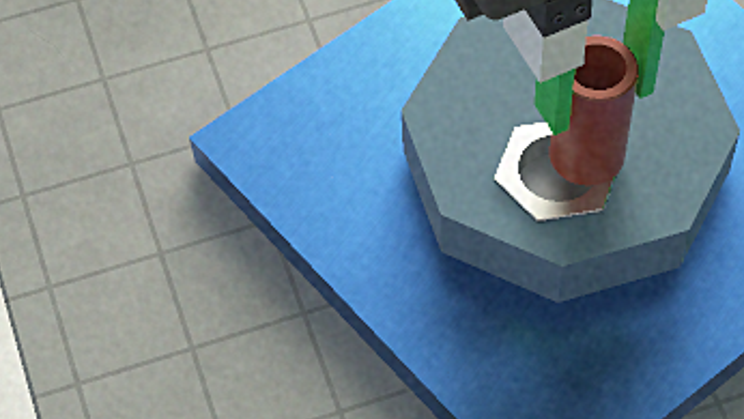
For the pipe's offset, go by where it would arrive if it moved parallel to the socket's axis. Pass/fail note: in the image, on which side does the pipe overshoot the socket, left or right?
Right

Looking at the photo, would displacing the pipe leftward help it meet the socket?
Yes

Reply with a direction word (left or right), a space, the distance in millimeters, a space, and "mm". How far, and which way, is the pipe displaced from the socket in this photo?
right 10.4 mm

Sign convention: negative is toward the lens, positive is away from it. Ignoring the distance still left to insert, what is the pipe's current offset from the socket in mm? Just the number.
7.5

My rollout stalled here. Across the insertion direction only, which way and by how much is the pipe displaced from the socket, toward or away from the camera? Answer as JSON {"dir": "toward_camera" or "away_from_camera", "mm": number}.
{"dir": "away_from_camera", "mm": 7.5}
